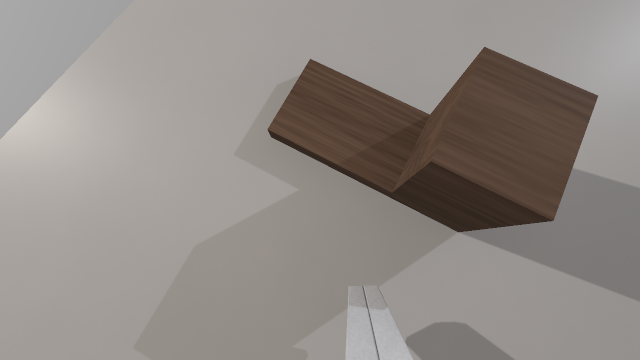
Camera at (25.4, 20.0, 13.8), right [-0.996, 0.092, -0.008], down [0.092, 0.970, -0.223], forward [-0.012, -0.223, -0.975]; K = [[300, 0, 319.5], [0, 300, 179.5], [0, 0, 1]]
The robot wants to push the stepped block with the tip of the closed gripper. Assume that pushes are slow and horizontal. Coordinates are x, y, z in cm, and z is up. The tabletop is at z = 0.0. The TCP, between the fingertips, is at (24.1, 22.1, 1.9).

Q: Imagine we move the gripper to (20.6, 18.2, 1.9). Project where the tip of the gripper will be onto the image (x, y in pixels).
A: (437, 191)

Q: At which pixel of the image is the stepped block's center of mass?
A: (435, 148)

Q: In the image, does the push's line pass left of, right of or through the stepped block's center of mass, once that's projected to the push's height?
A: Right of it

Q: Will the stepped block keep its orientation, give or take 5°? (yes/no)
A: no
